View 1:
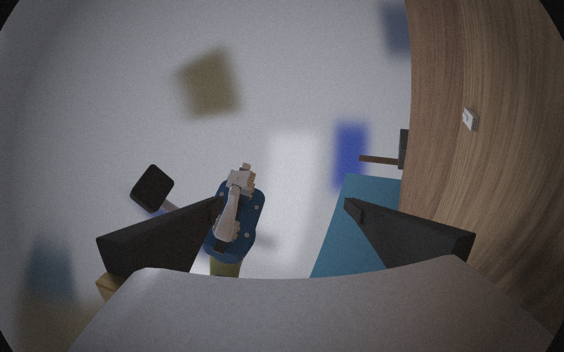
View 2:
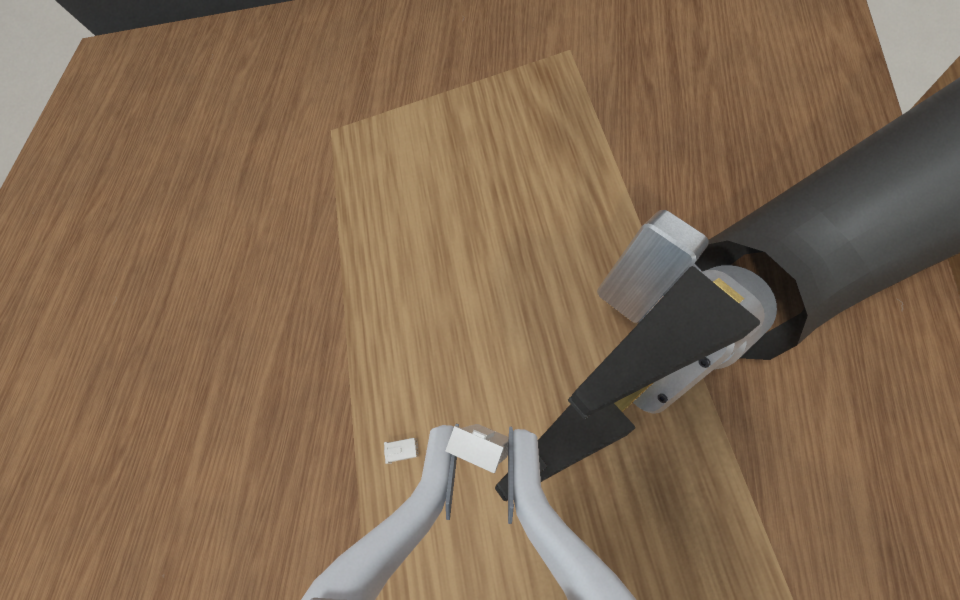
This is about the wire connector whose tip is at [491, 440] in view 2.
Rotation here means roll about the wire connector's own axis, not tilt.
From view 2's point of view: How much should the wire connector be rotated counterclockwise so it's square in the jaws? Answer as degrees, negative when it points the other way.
18
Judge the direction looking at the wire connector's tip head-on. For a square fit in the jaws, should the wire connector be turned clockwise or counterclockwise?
clockwise
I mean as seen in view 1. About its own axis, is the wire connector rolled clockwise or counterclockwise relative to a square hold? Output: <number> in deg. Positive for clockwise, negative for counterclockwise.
-18
